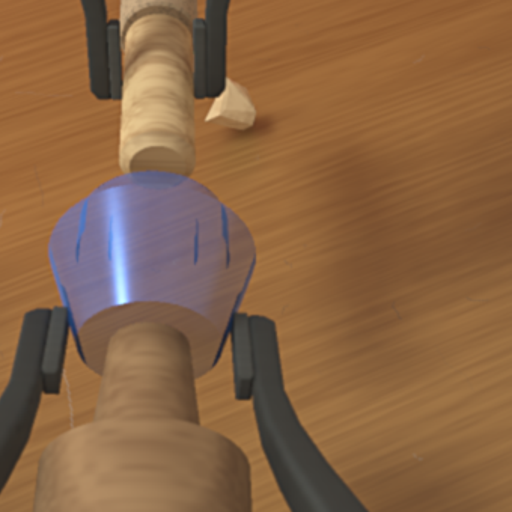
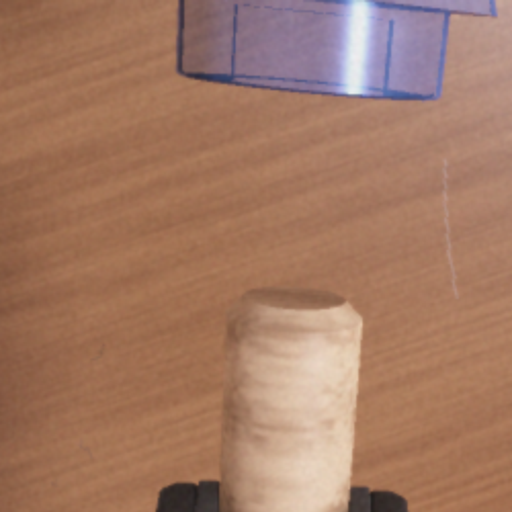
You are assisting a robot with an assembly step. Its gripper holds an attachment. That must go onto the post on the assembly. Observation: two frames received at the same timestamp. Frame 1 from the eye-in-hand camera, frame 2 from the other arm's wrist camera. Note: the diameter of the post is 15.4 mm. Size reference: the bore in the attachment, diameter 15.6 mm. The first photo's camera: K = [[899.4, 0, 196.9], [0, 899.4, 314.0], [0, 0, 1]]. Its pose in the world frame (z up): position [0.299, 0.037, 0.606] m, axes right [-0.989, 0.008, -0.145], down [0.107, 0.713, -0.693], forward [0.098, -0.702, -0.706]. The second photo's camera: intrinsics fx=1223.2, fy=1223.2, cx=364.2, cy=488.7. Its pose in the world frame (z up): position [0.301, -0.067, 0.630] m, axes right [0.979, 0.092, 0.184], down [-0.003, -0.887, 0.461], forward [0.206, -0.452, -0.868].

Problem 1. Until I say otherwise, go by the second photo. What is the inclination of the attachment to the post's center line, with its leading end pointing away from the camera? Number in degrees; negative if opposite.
-1
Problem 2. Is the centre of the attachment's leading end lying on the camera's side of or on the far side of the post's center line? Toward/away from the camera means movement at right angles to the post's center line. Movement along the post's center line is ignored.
Camera's side
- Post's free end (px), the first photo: (157, 167)
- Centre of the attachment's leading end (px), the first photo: (154, 225)
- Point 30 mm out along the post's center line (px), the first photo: (156, 280)
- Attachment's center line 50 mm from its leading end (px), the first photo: (144, 477)
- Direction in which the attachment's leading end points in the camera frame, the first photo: [0.00, -0.78, 0.62]
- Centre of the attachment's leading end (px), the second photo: (309, 86)
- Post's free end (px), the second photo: (295, 297)
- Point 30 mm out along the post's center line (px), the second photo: (310, 10)
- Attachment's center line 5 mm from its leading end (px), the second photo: (313, 33)
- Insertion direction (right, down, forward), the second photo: [-0.07, 0.93, 0.37]
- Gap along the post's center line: 23.0 mm
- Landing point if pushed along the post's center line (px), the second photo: (296, 312)
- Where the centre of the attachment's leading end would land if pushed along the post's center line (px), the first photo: (155, 140)
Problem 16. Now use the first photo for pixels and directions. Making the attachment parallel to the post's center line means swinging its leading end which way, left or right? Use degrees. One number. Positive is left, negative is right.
1
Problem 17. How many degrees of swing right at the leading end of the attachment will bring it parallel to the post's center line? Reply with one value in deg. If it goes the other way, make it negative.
-1
